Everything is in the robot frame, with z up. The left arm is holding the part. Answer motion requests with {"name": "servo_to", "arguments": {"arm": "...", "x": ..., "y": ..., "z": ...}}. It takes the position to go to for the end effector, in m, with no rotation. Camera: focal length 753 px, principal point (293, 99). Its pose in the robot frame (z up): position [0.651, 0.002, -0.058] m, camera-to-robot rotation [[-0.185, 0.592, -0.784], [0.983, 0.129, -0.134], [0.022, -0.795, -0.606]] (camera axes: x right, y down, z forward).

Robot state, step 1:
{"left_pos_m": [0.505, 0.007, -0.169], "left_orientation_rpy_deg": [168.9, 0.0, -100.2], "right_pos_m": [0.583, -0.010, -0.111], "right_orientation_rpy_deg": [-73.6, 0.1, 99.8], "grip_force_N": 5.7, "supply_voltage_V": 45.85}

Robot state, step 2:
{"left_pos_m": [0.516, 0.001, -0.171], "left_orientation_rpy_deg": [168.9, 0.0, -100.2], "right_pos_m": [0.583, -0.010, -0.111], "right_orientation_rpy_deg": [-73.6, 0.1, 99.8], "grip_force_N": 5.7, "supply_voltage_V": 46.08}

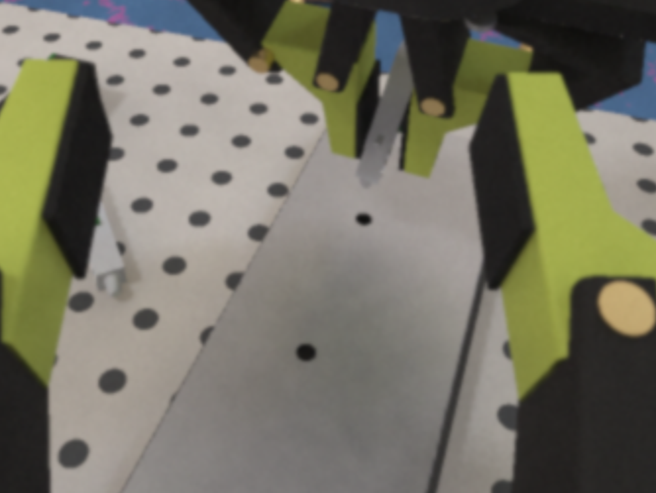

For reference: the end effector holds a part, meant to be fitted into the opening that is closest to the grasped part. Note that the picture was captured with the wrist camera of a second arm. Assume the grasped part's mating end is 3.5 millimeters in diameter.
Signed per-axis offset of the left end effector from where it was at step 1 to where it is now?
[0.011, -0.006, -0.002]
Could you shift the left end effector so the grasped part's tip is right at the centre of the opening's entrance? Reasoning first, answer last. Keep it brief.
Now at [0.516, 0.001, -0.171]
Move by [0.000, 0.001, -0.012]
x: 0.516 + 0.000 = 0.516
y: 0.001 + 0.001 = 0.002
z: -0.171 - 0.012 = -0.183
=> {"name": "servo_to", "arguments": {"arm": "left", "x": 0.516, "y": 0.002, "z": -0.183}}
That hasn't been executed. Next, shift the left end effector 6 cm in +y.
{"name": "servo_to", "arguments": {"arm": "left", "x": 0.516, "y": 0.061, "z": -0.171}}
